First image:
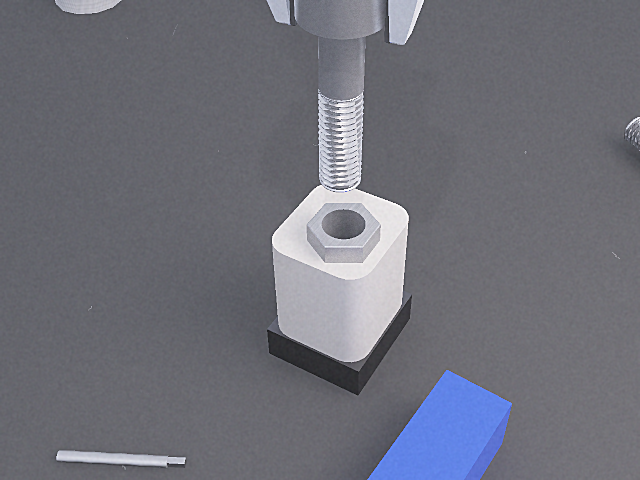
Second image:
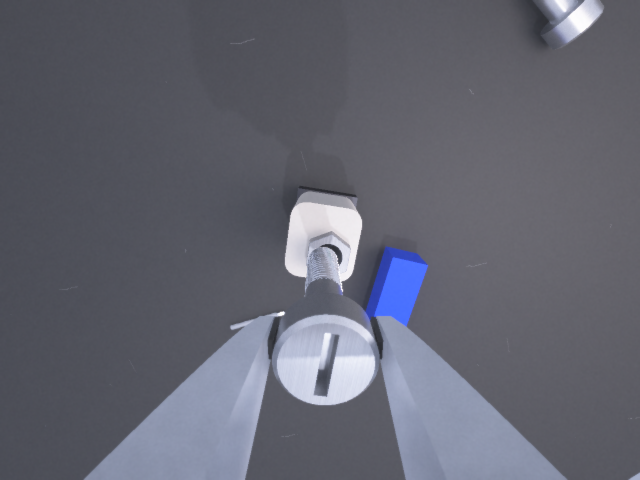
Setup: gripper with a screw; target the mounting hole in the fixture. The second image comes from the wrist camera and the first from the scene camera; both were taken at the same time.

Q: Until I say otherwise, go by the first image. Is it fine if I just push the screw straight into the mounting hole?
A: No. Shift the screw 1.8 mm right and 7.0 mm toward the camera. Then push it straight in.
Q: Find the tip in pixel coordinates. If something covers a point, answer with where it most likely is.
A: [339, 179]
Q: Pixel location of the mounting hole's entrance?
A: [343, 224]
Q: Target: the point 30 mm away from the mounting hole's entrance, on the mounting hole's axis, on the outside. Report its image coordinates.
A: [343, 176]
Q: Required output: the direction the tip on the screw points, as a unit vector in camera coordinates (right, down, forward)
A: [0.01, 0.71, 0.71]
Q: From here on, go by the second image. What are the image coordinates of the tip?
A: [322, 260]
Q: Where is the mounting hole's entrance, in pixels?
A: [328, 257]
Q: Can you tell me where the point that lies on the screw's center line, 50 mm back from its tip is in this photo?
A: [323, 293]
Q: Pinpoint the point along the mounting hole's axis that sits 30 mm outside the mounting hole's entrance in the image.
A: [329, 272]
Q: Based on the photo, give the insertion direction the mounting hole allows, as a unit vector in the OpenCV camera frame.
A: [-0.01, -0.29, 0.96]
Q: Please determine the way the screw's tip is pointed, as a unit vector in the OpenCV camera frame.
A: [-0.02, -0.30, 0.95]
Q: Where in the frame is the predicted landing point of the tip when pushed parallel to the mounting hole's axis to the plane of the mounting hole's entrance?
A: [322, 250]
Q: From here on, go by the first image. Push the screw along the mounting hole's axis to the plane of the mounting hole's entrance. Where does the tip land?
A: [339, 214]
